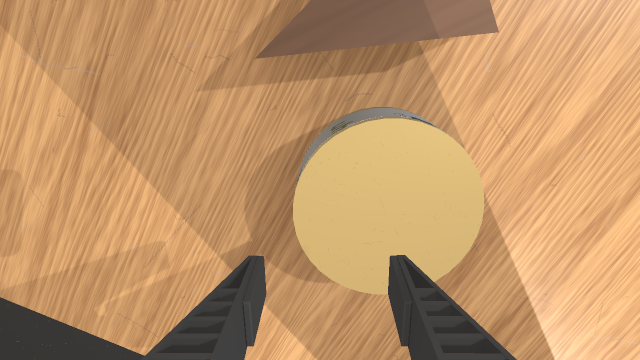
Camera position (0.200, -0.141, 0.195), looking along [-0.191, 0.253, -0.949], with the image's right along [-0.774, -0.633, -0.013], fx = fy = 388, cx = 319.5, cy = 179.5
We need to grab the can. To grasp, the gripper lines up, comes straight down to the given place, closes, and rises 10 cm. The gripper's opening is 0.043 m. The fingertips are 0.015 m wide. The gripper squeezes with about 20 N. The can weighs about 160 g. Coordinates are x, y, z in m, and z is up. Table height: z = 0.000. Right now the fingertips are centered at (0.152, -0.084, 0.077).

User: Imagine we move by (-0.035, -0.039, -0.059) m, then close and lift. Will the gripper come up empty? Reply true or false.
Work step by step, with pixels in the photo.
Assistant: Open fingertips: (388, 195) and (477, 194)
Their height above the table: 0.018 m
Way in: a finger hits the can at (389, 223).
Answer: true
